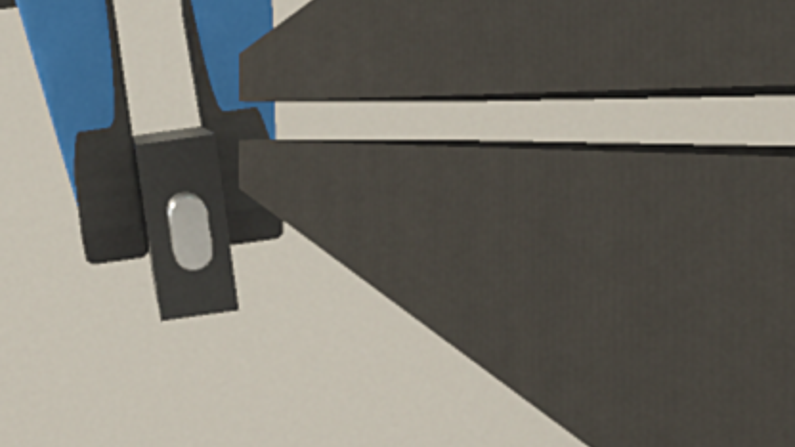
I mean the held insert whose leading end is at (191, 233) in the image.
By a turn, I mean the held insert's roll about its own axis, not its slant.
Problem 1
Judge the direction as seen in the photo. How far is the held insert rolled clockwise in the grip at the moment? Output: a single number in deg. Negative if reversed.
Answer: 0
